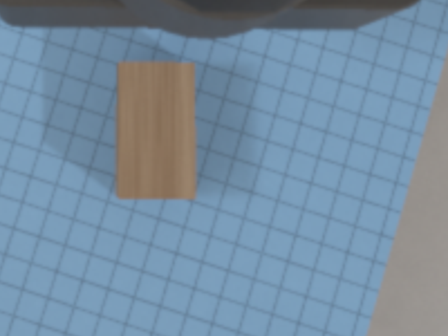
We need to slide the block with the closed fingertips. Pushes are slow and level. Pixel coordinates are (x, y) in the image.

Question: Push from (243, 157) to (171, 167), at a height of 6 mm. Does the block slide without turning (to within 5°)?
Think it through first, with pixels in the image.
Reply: In the image, it goes mostly left.
The center of mass is at (154, 130).
The push's line passes below the center of mass.
Pushing left, below the center of mass, turns it clockwise.
Answer: No.
